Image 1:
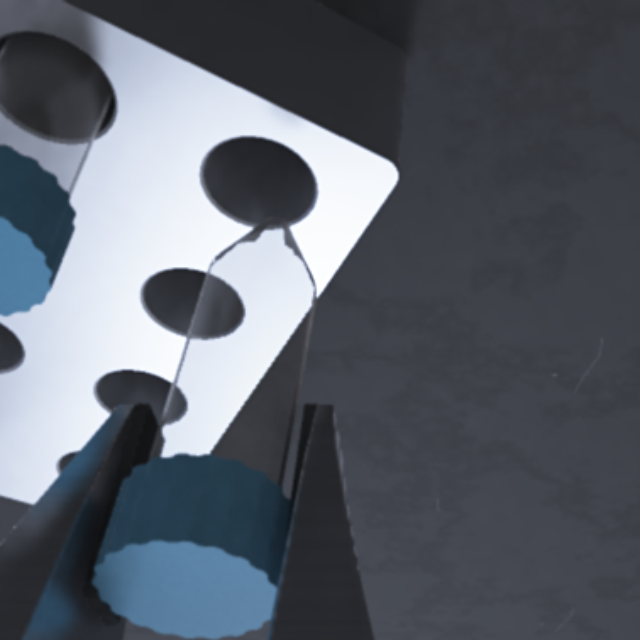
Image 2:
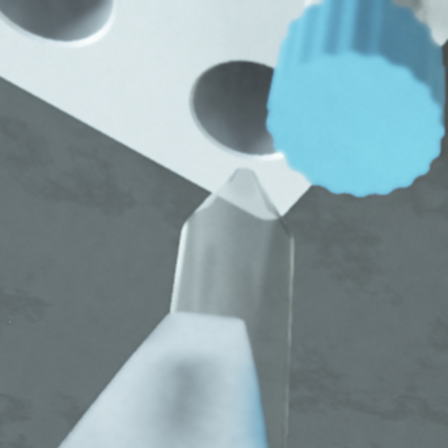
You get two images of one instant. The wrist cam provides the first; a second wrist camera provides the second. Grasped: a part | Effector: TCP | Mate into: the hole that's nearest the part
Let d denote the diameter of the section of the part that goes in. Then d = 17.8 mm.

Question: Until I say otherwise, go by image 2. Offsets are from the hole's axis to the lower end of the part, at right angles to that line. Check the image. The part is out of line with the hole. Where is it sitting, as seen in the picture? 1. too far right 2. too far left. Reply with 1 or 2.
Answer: 1

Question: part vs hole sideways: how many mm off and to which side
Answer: 1.2 mm, right

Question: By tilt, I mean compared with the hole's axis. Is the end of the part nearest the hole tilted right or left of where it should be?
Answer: left

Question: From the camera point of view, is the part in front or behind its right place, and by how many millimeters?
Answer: Behind, 4.6 mm

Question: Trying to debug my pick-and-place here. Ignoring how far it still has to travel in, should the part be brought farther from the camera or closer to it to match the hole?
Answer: Closer
